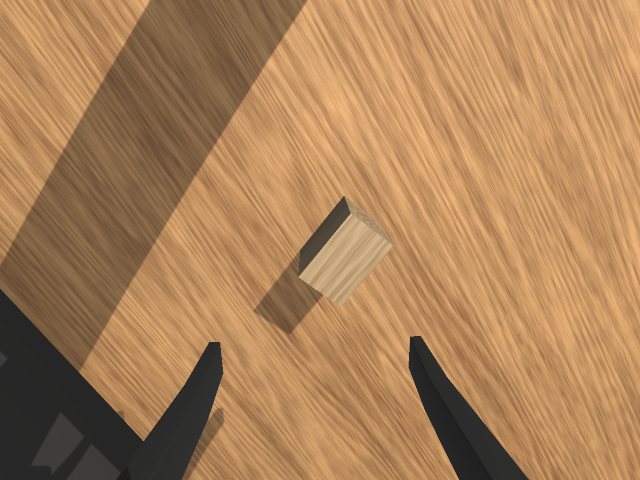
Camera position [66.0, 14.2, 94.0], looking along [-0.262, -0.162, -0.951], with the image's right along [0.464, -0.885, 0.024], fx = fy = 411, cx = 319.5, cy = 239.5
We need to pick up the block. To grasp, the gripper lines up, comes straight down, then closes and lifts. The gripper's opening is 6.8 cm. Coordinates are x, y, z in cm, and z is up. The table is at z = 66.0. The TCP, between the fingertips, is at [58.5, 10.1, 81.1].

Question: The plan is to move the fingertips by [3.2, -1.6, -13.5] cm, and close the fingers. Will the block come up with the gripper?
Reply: No.
